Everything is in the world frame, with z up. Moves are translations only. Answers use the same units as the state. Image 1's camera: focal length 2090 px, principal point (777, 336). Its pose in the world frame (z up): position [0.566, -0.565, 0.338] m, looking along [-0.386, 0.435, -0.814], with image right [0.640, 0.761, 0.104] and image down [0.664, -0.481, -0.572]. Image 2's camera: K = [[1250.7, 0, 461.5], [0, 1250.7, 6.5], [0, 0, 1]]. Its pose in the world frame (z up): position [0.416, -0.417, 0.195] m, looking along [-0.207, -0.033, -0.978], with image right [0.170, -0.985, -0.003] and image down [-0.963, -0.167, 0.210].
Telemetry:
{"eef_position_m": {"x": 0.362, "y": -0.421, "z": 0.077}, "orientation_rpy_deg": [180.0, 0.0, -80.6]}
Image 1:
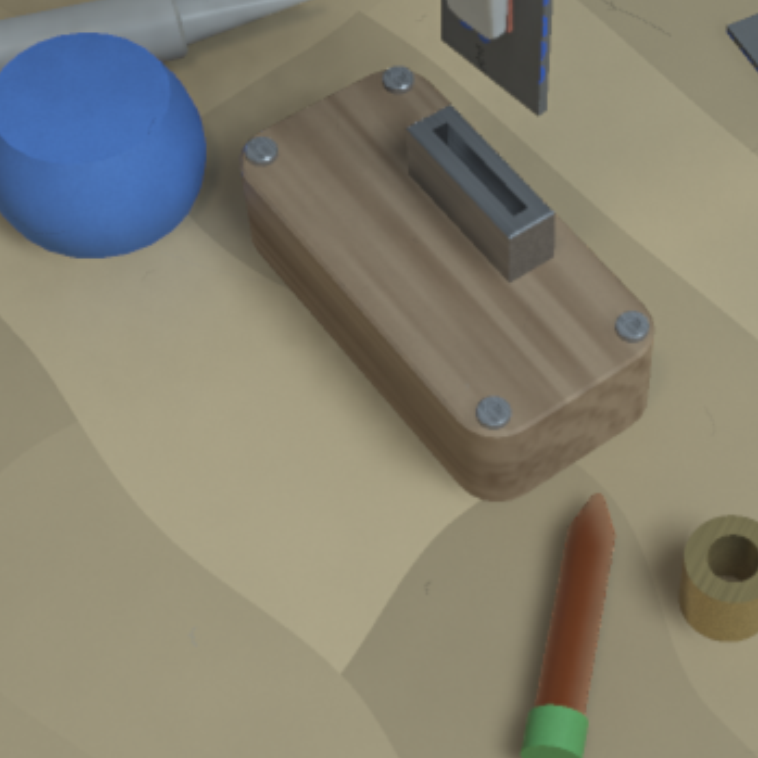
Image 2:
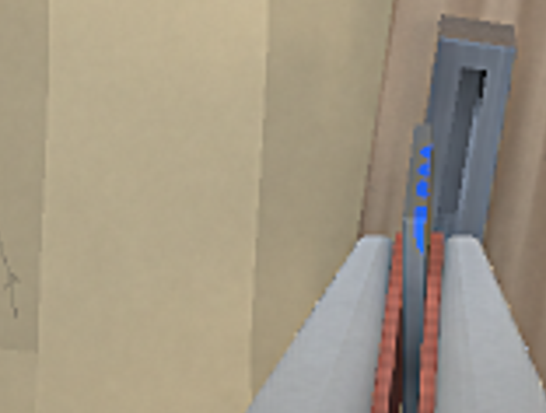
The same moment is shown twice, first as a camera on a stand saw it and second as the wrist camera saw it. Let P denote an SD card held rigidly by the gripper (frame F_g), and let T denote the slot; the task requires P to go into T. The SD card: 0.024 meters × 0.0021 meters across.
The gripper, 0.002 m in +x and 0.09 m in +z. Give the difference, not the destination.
{"x": 0.002, "y": 0.000, "z": 0.090}

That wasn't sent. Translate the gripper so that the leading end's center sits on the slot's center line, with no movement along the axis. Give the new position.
{"x": 0.363, "y": -0.425, "z": 0.077}
